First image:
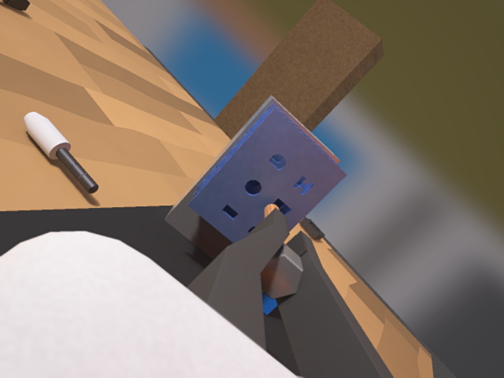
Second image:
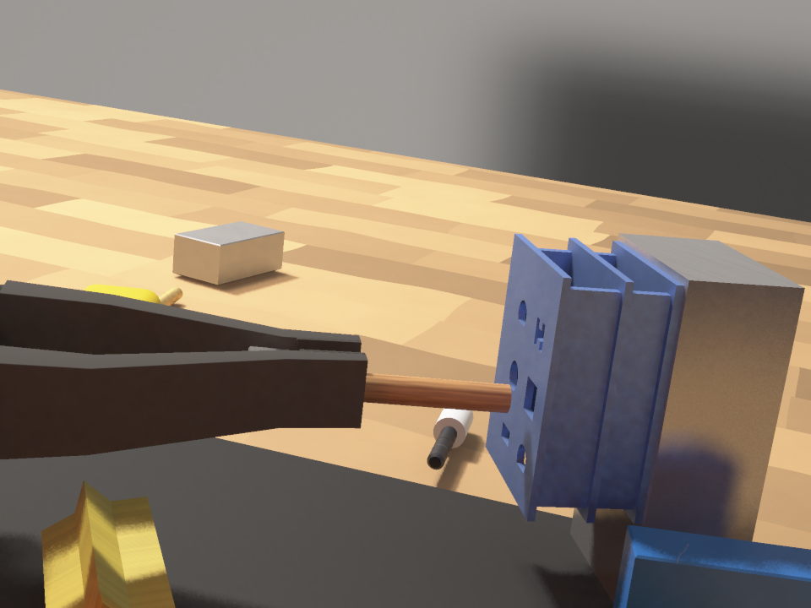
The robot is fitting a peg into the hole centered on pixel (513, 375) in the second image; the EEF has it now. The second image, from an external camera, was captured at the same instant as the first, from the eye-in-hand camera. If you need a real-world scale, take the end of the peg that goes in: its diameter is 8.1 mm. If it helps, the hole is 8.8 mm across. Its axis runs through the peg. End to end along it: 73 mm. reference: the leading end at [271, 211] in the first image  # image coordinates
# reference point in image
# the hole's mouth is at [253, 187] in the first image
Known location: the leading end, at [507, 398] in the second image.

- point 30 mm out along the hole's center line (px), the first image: [252, 206]
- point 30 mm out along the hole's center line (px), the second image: [413, 370]
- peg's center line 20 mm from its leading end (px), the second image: [437, 393]
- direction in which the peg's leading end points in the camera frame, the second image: [0.98, 0.09, 0.16]
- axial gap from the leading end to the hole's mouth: 5 mm
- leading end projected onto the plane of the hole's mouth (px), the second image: [525, 399]
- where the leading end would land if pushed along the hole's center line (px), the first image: [271, 208]

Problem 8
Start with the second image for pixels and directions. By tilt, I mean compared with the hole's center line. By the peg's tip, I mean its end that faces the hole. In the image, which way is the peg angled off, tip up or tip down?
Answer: Tip down

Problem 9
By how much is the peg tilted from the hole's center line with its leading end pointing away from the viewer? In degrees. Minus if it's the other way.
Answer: -1

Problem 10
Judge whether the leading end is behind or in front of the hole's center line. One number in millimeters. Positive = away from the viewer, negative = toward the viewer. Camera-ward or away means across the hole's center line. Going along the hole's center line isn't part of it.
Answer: -13
